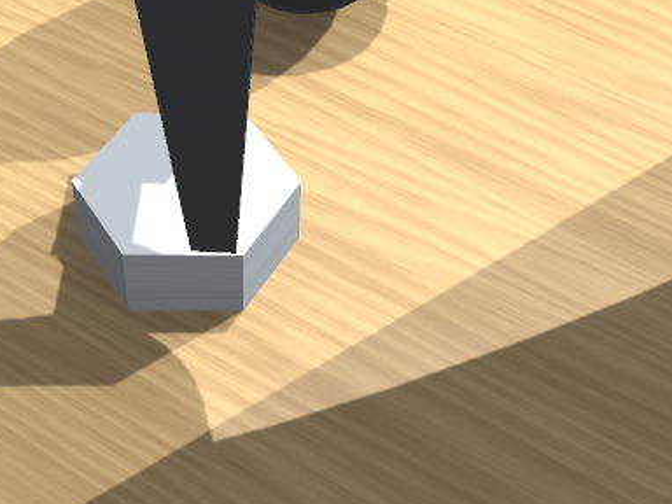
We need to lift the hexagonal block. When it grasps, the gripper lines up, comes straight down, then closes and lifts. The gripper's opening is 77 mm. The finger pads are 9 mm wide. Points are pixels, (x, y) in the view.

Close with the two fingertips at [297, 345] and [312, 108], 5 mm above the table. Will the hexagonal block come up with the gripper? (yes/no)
no
